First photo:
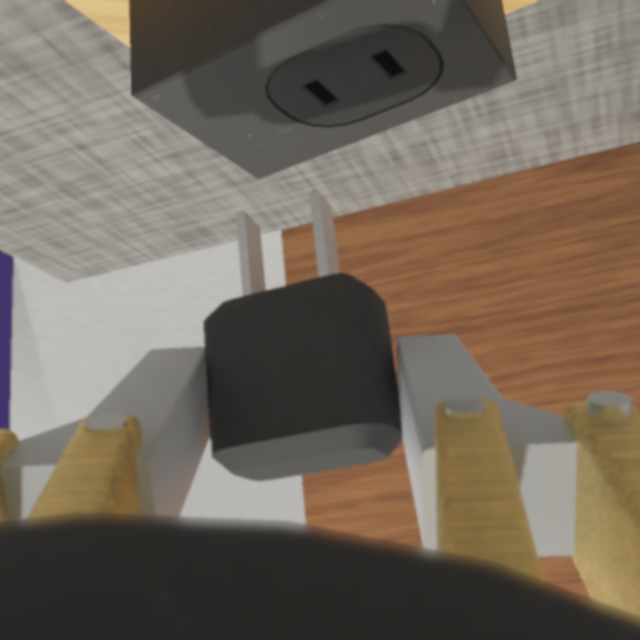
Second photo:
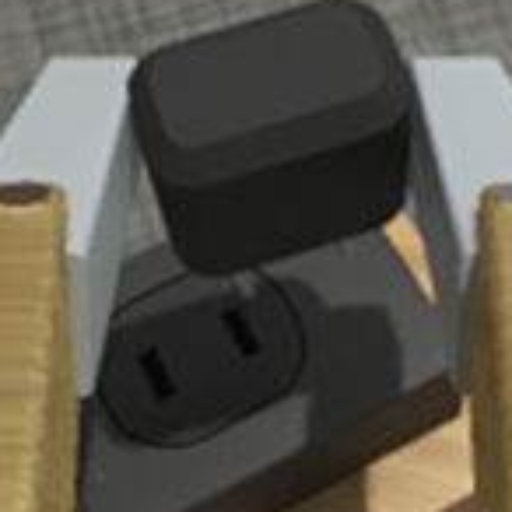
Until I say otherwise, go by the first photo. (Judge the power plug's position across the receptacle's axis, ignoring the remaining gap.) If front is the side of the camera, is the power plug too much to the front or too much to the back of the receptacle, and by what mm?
Too much to the back, 3 mm.
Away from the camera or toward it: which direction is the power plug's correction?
Toward the camera.
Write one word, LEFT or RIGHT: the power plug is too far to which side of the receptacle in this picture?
LEFT
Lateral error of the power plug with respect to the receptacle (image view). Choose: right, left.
Left
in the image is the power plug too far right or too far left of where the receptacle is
too far left
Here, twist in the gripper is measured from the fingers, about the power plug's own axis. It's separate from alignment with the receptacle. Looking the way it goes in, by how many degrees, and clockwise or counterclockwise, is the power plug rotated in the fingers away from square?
It's rotated 17° counterclockwise away from square.
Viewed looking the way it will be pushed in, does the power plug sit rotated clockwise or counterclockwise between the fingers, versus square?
counterclockwise
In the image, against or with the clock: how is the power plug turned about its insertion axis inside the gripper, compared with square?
against the clock
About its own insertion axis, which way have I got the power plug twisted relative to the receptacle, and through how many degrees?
Clockwise, through 10 degrees.
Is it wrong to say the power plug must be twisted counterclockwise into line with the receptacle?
No
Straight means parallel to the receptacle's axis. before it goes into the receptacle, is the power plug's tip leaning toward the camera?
no
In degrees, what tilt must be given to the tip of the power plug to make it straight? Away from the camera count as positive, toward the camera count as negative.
-2°
